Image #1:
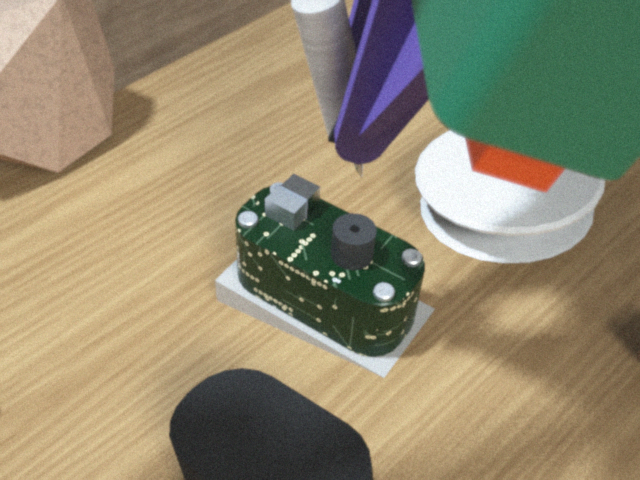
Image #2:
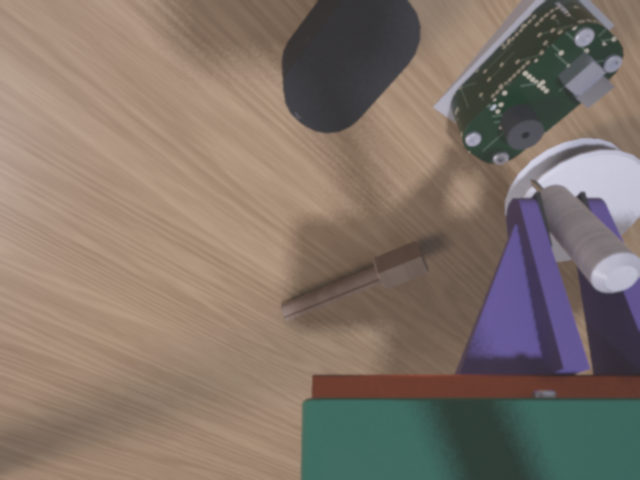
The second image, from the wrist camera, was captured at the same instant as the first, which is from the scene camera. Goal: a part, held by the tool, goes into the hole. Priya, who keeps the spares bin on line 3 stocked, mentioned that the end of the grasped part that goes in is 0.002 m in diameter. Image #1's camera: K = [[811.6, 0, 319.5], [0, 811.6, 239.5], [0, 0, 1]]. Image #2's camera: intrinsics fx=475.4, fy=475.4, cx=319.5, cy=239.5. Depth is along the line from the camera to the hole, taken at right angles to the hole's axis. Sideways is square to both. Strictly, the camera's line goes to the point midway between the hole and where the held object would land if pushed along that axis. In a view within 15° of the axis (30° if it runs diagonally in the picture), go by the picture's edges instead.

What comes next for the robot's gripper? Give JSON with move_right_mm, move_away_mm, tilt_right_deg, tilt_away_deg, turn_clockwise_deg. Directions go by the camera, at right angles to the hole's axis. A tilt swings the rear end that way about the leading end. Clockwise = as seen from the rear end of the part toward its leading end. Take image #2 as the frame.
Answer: {"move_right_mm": 4.3, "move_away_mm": 3.6, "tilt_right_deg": -9, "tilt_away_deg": 12, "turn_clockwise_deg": 0}
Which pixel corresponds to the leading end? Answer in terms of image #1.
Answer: [361, 176]
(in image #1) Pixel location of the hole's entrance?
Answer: [354, 228]
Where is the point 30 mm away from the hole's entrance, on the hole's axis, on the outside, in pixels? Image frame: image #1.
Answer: [364, 143]
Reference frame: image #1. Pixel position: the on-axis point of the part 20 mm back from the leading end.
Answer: [345, 112]
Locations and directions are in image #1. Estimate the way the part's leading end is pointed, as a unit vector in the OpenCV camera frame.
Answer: [0.22, 0.66, 0.72]
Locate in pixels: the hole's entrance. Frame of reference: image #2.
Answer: [525, 135]
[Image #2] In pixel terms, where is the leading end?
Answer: [530, 179]
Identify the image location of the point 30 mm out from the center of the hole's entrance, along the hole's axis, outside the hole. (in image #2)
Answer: [555, 193]
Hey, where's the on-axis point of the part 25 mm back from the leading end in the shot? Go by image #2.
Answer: [567, 218]
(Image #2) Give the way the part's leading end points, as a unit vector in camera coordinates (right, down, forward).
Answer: [0.00, -0.52, 0.85]
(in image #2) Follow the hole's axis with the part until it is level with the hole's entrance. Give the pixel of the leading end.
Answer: [509, 134]
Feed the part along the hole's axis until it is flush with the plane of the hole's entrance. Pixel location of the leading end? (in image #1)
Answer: [354, 244]
